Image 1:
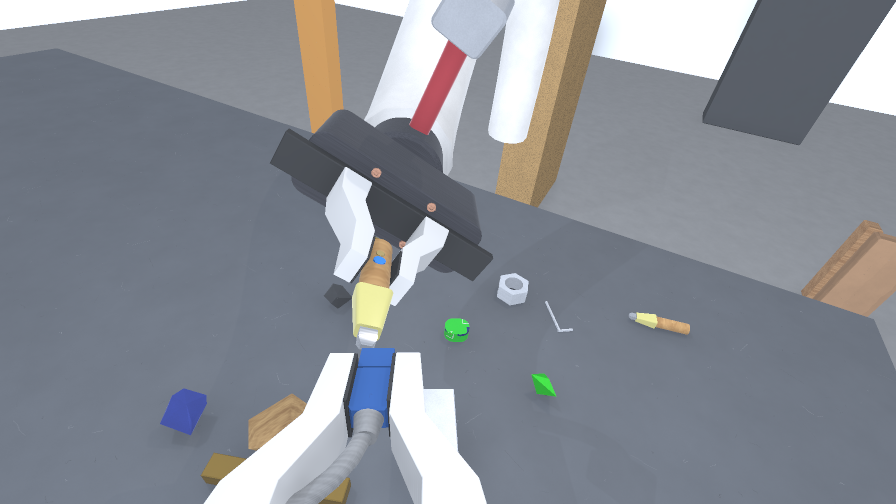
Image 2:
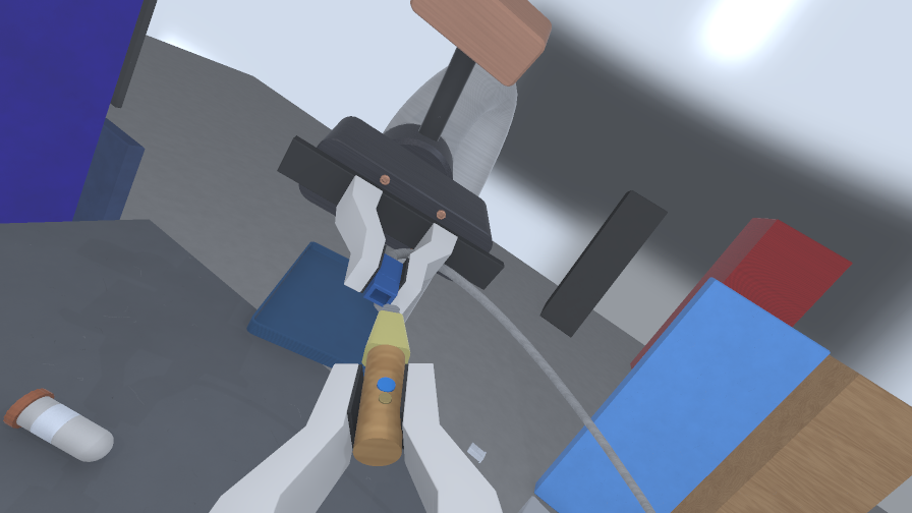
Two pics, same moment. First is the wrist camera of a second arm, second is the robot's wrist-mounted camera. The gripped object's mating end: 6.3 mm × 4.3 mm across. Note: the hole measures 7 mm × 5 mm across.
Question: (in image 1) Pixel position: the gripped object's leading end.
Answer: (365, 347)
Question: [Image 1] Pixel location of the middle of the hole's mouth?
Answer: (379, 357)
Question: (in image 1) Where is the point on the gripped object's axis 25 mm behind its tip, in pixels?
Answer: (372, 300)
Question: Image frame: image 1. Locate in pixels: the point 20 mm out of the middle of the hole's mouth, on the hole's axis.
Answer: (385, 318)
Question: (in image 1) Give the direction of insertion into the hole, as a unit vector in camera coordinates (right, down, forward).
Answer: [0.03, 0.48, -0.88]
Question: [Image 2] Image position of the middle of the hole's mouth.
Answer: (380, 297)
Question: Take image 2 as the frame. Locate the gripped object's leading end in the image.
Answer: (390, 307)
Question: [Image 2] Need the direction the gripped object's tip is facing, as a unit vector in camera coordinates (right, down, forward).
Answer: [-0.08, -0.49, 0.87]
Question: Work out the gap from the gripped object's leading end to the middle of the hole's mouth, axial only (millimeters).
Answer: 3.7
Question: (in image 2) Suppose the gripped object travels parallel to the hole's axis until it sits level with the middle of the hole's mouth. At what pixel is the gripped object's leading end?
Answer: (392, 301)
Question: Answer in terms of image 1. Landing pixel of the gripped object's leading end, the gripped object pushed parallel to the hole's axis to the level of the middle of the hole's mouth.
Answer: (363, 355)
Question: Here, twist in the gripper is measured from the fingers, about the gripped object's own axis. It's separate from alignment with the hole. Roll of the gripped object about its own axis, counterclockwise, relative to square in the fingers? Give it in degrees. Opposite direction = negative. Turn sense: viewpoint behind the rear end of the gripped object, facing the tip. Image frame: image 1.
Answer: -15.1
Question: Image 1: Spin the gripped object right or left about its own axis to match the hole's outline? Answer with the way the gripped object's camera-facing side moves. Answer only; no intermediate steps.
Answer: left
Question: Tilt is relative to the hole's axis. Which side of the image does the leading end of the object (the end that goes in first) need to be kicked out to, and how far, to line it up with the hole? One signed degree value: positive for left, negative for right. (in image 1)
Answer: 3.2°
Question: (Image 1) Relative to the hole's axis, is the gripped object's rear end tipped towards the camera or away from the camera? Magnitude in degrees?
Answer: 3.1 degrees towards
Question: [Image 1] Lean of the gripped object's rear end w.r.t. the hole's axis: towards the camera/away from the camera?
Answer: towards
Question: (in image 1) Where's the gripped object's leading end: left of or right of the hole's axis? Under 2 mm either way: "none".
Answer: left
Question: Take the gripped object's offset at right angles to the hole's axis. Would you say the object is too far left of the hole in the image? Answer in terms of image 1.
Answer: Yes
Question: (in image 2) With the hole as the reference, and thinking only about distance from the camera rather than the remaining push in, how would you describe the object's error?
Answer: Further from the camera than the target
